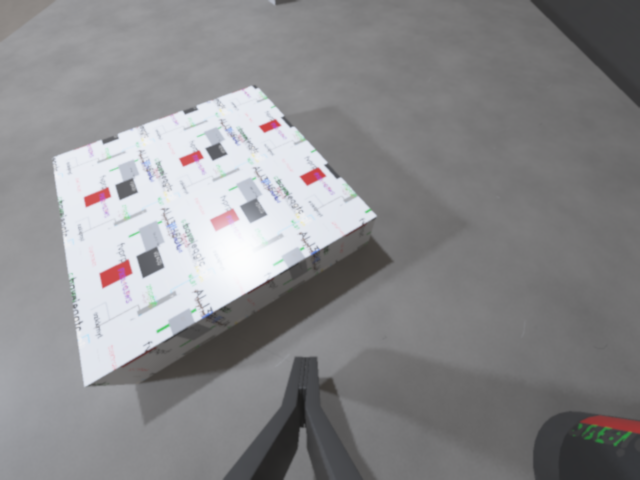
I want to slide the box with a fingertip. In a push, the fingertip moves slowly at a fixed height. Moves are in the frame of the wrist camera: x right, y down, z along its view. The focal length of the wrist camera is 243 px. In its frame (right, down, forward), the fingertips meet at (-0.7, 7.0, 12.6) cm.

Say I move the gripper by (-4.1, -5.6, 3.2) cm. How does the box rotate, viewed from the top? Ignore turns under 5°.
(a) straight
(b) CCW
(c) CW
a

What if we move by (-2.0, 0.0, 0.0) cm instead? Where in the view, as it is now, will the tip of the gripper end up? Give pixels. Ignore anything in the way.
(268, 374)
